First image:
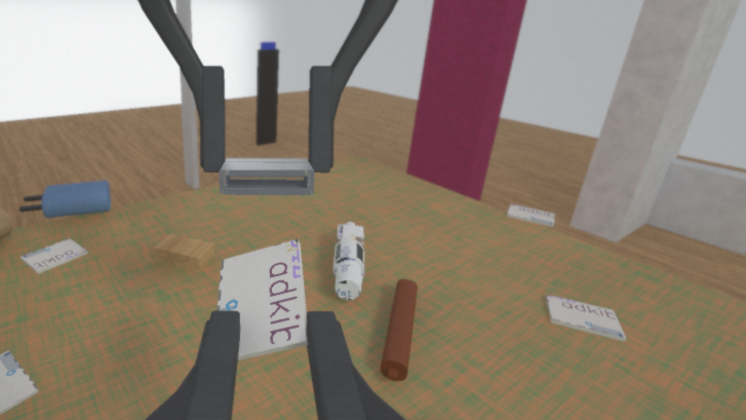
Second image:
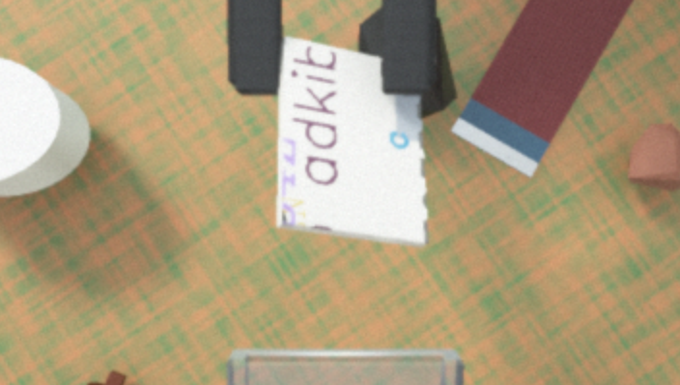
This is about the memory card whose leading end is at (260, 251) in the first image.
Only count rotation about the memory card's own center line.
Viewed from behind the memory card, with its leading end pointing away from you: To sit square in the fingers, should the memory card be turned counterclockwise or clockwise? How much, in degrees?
clockwise, 22°
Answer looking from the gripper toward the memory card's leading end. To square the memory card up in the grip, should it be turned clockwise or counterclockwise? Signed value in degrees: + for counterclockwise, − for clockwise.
-22
